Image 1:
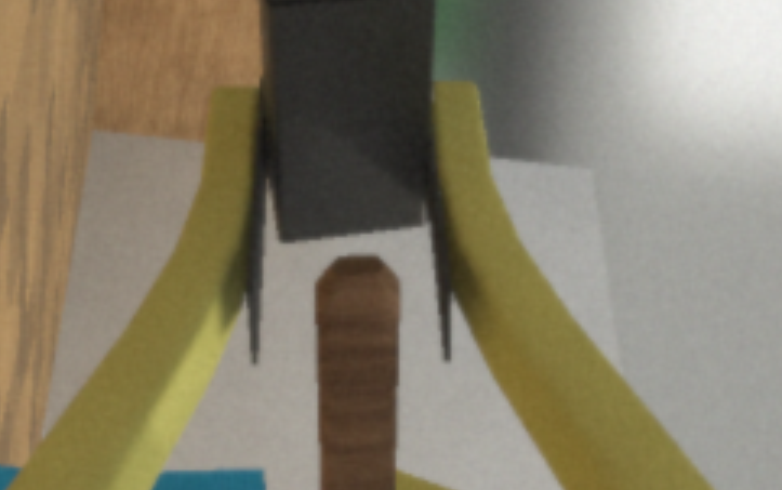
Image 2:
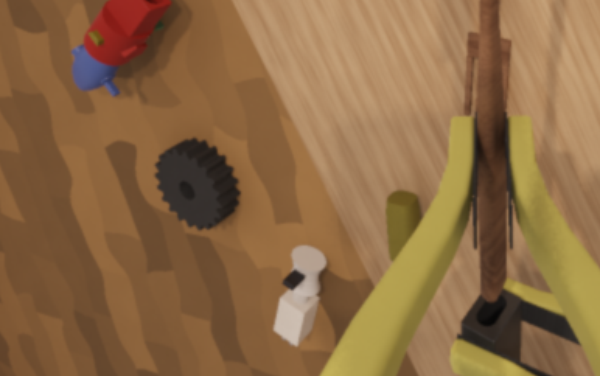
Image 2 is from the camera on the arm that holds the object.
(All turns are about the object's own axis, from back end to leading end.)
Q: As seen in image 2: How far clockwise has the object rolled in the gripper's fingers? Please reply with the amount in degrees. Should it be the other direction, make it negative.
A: 27

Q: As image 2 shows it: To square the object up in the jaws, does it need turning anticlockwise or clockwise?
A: anticlockwise

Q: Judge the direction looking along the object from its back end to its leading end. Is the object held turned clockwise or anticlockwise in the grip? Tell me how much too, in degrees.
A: clockwise, 27 degrees
